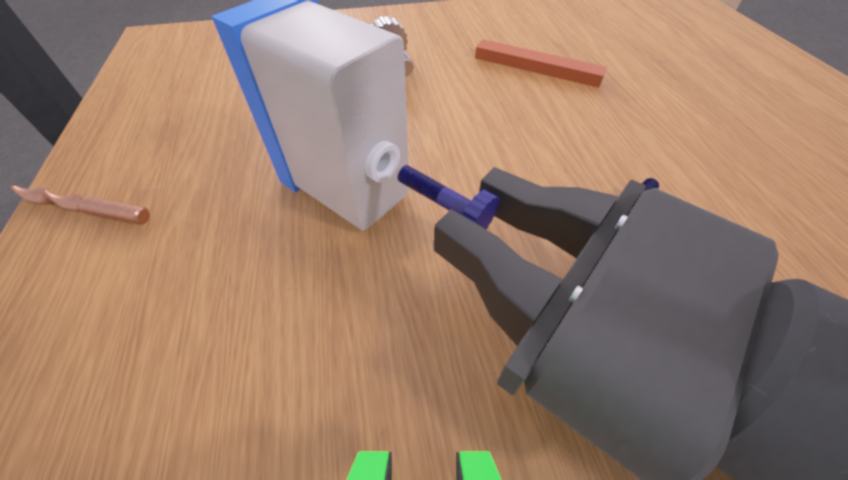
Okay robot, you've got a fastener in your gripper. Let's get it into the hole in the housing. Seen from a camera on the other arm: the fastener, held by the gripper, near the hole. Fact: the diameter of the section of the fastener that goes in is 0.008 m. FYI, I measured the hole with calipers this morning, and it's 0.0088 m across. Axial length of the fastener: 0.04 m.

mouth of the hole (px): x=386, y=164
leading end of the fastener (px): x=402, y=173
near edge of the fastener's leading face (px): x=398, y=170
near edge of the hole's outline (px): x=381, y=161
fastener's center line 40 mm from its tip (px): x=484, y=219
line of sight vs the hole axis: 57°
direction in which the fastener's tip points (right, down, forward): [-0.78, -0.50, 0.38]
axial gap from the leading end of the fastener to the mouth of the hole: 9.8 mm
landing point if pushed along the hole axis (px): x=385, y=163

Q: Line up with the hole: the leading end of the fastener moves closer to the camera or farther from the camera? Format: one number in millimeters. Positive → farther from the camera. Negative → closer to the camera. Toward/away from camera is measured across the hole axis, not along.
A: +1.3
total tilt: 0°
